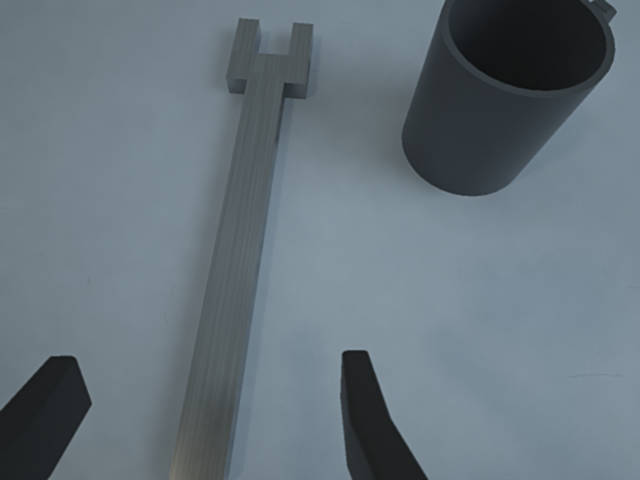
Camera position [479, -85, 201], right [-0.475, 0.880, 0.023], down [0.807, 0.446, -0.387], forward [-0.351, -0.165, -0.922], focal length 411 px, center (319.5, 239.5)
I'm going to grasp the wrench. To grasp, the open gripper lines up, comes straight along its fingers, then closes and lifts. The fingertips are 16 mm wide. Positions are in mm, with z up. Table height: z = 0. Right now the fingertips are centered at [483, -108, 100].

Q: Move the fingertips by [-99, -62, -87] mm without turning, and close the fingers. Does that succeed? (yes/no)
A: yes

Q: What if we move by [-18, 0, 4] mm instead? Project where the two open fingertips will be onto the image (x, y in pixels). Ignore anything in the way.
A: [125, 311] and [375, 307]

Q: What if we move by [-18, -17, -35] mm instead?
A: [132, 312] and [311, 309]
